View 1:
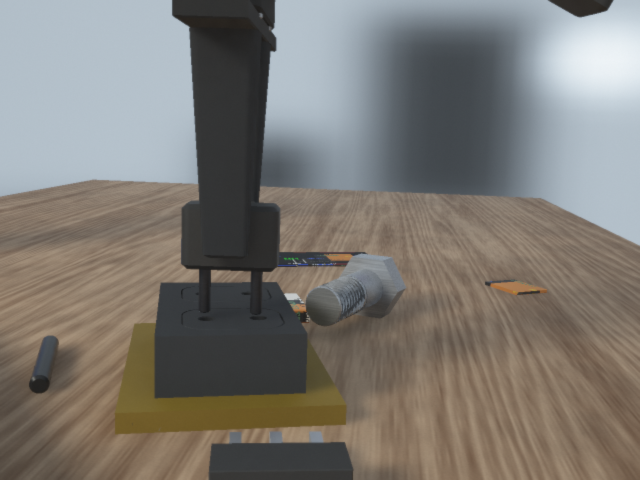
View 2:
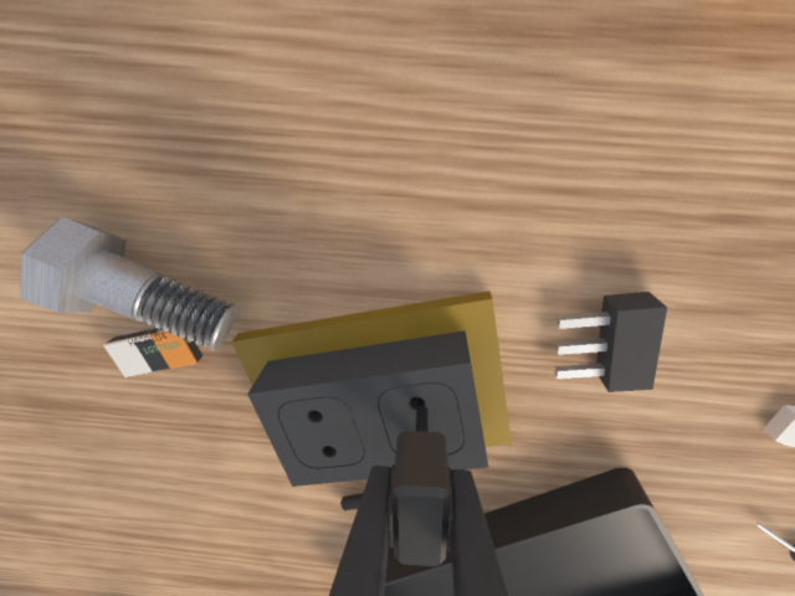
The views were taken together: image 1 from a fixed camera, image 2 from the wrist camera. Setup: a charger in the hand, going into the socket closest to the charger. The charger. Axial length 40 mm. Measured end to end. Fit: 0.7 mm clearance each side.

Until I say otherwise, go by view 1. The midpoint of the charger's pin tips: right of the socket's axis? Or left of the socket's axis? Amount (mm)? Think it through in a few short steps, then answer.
Leading end at (230, 312), socket at (232, 318)
Gap along the axis ≈ 2.1 mm
Pushed straight in, it lands at (230, 318)
Its miss has a component of 2.5 px left
Scale that way ≈ 2.73 px/mm
Offset = 2.5 / 2.73 = 0.9 mm
Answer: left, 0.9 mm
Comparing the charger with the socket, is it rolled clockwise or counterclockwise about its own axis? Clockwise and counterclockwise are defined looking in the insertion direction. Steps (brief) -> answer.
Across its leading end, its midline runs from (198, 311) to (261, 313)
Matched to the socket, that would run from (198, 313) to (261, 312)
So it's rolled about 12° clockwise
Answer: clockwise
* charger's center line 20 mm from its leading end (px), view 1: (231, 259)
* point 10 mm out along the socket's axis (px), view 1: (233, 291)
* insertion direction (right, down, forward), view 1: [-0.03, 0.99, 0.15]
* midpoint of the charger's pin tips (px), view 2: (421, 428)
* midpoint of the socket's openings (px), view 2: (421, 422)
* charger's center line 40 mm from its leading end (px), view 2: (420, 531)
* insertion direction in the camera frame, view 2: [0.07, -0.44, 0.89]
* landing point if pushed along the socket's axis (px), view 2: (421, 424)
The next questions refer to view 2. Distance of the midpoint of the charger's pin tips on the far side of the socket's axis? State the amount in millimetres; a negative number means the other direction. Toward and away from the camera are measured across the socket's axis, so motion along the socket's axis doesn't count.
0.9
